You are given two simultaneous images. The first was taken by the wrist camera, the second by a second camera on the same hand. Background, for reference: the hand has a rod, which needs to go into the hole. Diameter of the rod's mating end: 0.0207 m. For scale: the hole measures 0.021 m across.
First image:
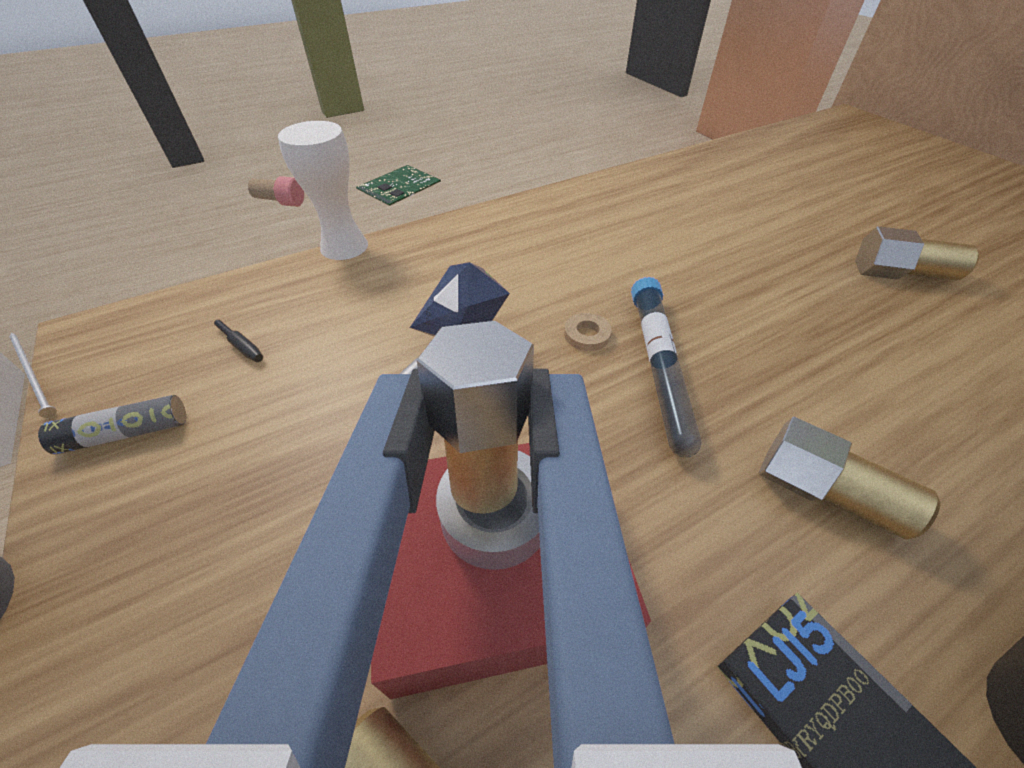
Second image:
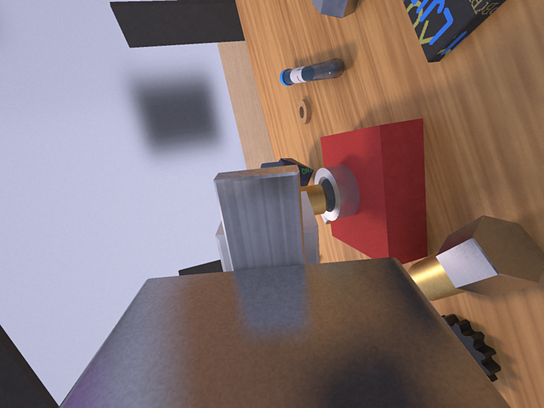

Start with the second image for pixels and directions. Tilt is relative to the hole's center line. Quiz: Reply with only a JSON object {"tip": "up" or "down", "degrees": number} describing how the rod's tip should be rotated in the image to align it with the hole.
{"tip": "up", "degrees": 4}
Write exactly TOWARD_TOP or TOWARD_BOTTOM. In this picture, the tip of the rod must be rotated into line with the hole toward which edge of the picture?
TOWARD_TOP
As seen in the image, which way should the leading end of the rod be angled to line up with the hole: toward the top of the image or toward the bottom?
top
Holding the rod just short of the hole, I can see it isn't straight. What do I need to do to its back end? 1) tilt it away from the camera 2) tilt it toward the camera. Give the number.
2
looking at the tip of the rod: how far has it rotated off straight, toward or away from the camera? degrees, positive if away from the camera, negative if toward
-7°
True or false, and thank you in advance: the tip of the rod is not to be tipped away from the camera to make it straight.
False
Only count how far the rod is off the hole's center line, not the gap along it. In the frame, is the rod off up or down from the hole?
down
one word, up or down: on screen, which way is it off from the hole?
down
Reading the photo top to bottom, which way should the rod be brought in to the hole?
Toward the top
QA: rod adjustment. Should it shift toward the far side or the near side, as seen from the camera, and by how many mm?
Near side, 2.6 mm
